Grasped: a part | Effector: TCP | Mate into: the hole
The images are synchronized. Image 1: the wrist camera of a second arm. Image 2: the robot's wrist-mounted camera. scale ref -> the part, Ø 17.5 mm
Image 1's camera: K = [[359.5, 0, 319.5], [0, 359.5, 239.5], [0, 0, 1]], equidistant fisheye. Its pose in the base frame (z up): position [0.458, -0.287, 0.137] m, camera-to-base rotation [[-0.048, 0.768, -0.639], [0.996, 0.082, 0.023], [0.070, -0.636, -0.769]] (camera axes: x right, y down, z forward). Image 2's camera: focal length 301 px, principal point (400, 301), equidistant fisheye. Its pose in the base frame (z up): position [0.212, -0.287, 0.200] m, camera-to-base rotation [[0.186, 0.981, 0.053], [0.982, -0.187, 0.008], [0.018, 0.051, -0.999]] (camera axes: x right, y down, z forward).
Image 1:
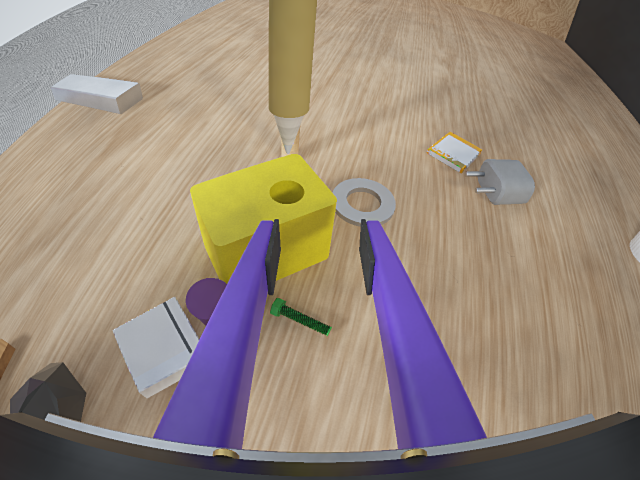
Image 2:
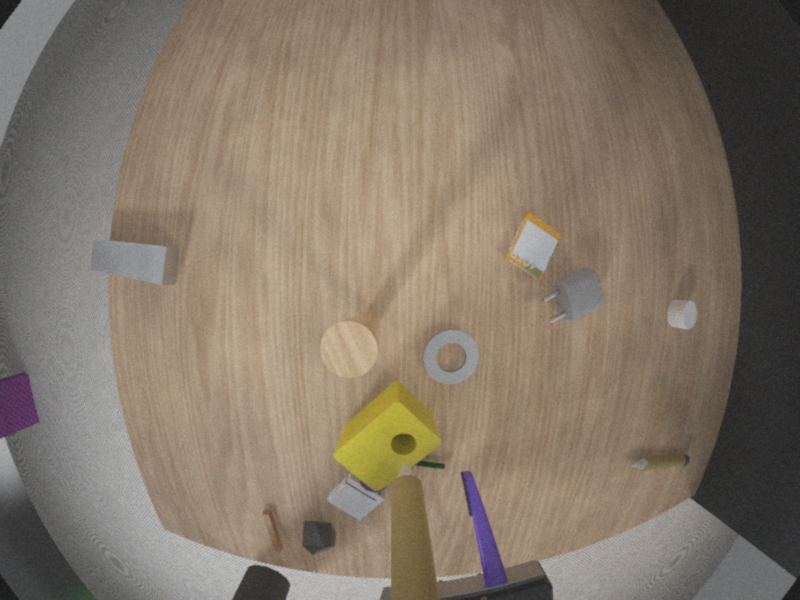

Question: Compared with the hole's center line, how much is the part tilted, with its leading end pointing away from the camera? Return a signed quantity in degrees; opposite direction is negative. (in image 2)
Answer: 0

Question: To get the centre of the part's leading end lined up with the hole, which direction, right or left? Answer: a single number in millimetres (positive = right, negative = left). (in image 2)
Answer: 0

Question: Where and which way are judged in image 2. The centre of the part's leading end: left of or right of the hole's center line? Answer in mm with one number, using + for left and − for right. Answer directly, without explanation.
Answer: 0

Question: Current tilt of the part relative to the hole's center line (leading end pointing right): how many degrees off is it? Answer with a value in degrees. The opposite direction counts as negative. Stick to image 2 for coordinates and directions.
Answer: 0

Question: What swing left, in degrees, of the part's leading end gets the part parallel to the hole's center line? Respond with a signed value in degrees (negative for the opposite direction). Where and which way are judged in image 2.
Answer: 0
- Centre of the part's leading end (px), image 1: (287, 152)
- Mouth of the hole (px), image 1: (286, 191)
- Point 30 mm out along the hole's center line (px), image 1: (287, 144)
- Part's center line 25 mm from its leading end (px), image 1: (289, 106)
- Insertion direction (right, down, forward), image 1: [-0.07, 0.64, 0.77]
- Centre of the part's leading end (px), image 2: (405, 463)
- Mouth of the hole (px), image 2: (403, 444)
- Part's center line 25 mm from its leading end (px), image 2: (406, 487)
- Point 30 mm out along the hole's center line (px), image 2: (404, 467)
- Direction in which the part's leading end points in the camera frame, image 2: [-0.02, -0.05, 1.00]
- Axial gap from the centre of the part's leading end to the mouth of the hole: 25 mm
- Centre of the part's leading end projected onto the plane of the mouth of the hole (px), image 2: (404, 444)
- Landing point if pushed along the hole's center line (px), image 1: (287, 192)

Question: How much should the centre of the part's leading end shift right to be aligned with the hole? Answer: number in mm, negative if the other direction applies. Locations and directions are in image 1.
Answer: 0
